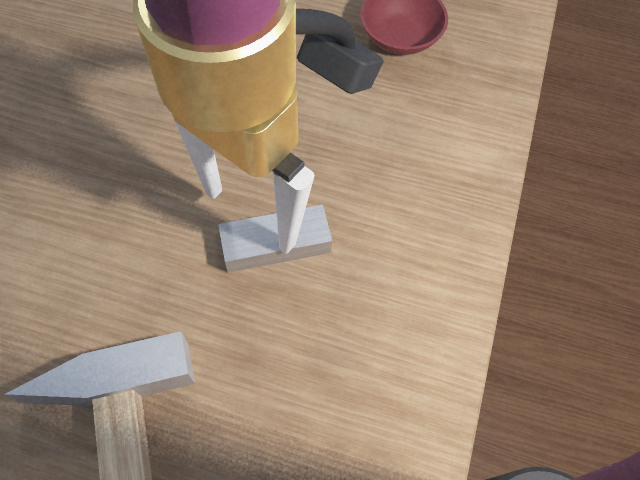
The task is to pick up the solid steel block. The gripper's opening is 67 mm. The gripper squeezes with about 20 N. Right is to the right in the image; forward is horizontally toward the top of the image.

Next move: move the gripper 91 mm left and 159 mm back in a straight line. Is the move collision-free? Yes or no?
No
